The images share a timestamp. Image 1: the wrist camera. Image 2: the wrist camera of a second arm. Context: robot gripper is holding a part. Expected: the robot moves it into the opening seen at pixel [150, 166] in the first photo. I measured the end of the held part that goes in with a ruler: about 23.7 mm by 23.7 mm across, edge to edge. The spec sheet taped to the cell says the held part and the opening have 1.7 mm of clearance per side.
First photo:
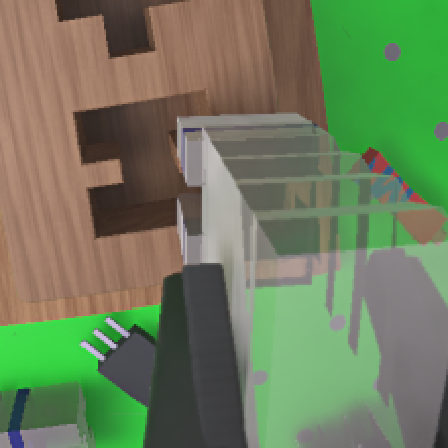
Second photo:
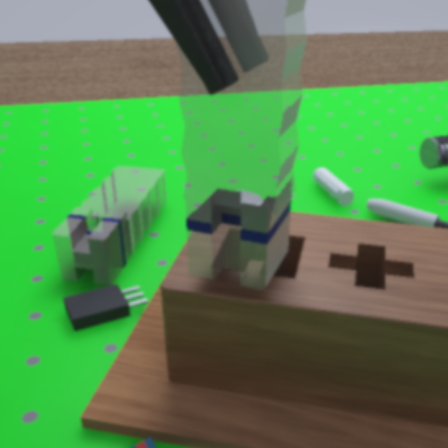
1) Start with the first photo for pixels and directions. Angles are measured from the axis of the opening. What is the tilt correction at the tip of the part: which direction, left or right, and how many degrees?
Left, 1.8°
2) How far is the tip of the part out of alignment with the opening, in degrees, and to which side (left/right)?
1.8 degrees, right
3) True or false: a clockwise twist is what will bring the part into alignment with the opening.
False
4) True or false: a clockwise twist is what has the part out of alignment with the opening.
True
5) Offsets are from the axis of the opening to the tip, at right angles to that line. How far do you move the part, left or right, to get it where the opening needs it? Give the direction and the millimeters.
17.1 mm left
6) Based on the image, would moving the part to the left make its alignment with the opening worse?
No
